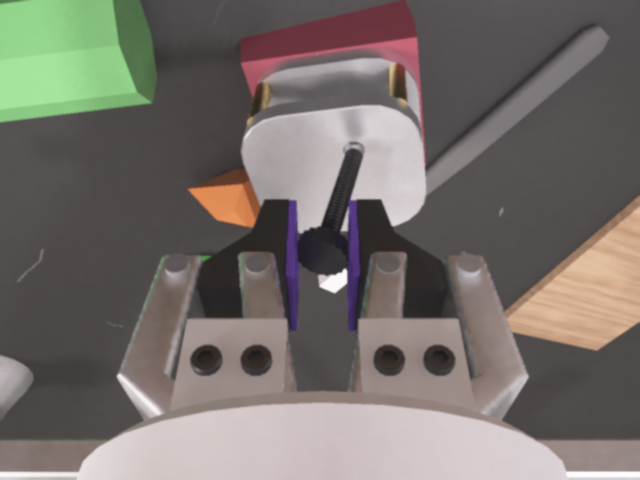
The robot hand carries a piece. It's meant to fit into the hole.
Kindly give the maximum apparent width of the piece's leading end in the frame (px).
18
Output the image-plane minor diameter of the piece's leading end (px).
14
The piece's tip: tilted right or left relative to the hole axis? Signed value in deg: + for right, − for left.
10
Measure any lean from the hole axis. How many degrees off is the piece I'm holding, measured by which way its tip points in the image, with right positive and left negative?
10°
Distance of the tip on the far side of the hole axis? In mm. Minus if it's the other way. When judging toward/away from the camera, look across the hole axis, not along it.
-2.1
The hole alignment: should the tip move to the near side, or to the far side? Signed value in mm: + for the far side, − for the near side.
2.1
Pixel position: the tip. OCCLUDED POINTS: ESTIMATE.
[354, 154]
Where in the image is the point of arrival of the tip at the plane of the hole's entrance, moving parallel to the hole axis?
[354, 144]
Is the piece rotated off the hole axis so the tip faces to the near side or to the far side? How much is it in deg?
1° to the far side
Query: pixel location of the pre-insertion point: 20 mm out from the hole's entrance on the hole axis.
[351, 202]
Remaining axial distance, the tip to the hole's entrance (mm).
4.4 mm
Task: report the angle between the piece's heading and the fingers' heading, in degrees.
14
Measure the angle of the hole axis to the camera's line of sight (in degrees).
40
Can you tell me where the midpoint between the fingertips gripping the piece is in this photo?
[322, 231]
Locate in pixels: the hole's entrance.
[354, 150]
